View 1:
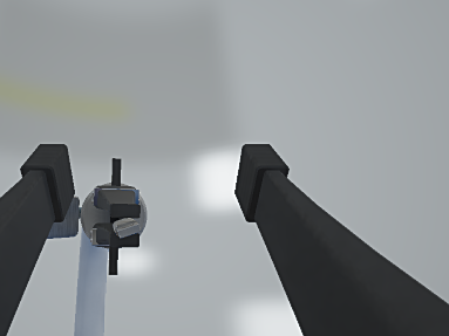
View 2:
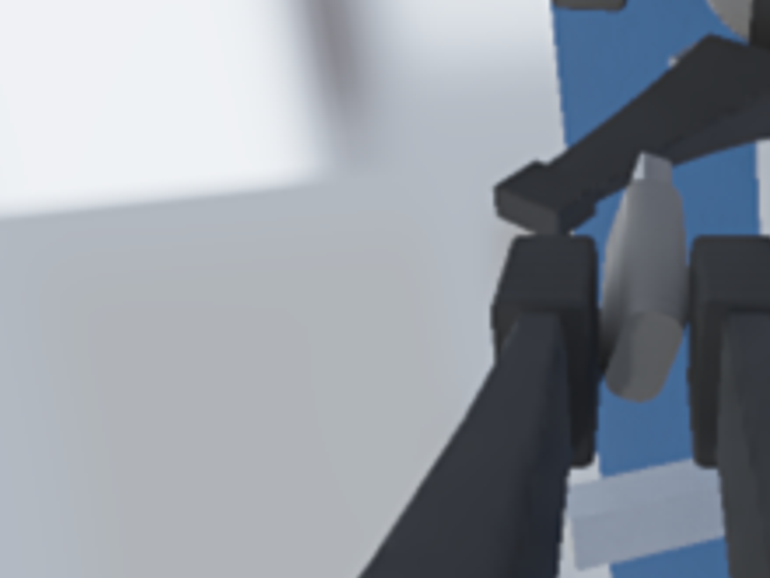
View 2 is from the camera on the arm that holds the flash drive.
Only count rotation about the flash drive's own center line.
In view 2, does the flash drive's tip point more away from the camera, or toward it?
Away
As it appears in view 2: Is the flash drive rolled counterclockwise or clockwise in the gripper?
Clockwise
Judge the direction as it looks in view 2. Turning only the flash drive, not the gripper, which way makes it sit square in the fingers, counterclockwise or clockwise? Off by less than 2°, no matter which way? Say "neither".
Counterclockwise
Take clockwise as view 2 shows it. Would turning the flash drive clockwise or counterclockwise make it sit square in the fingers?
Counterclockwise
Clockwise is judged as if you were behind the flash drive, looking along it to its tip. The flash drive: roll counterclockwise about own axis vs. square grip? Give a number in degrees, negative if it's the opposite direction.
-18.5
